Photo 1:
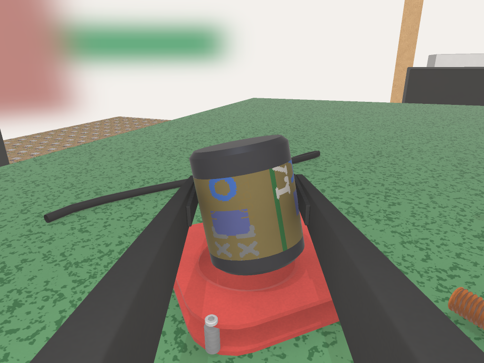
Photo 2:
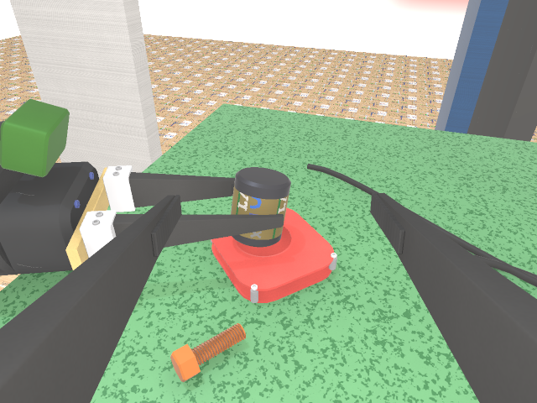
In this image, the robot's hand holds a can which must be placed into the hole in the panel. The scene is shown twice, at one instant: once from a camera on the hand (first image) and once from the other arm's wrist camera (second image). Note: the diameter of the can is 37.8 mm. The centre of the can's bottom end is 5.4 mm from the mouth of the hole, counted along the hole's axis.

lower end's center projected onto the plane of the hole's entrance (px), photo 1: (258, 265)
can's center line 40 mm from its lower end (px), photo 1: (240, 157)
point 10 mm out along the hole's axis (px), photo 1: (246, 236)
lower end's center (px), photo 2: (254, 235)
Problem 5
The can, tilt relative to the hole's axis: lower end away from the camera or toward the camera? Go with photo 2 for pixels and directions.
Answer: toward
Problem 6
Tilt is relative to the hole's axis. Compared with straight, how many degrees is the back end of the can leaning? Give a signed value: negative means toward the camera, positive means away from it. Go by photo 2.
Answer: +11°
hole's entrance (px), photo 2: (263, 236)
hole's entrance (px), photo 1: (246, 256)
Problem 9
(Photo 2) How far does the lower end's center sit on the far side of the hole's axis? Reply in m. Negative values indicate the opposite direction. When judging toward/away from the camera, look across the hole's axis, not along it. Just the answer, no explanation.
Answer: -0.0052
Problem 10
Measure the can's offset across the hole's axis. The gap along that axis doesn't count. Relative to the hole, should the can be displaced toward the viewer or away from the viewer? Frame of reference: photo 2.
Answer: Away from the viewer
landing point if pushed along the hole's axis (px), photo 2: (254, 240)
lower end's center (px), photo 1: (258, 254)
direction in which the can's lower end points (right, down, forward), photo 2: [-0.15, 0.91, 0.38]
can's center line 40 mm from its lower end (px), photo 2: (262, 183)
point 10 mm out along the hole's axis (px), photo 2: (263, 225)
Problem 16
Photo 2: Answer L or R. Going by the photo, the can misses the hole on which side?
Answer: L
